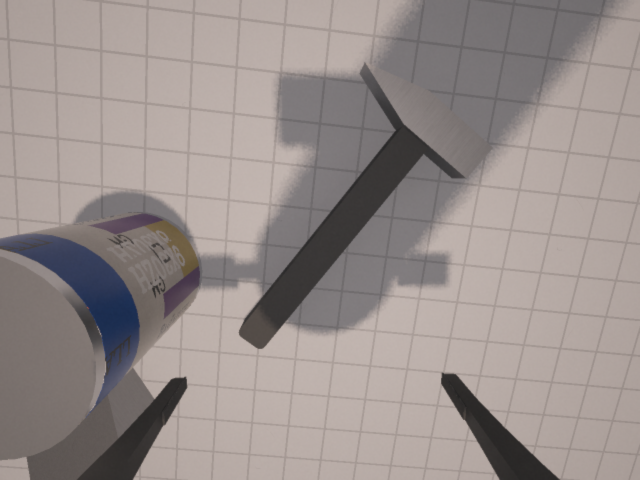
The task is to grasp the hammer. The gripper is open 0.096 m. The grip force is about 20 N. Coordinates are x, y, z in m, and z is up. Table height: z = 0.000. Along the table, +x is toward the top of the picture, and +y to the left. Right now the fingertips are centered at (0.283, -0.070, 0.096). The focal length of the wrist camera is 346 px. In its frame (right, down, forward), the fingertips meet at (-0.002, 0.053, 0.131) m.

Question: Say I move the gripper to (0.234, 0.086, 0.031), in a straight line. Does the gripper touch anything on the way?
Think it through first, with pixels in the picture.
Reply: Path of the gripper's tip: (314, 379) to (44, 394)
Height above the table: 0.096 m to 0.031 m
After 0.027 m, a finger hits the can at (80, 420).
Answer: Yes.
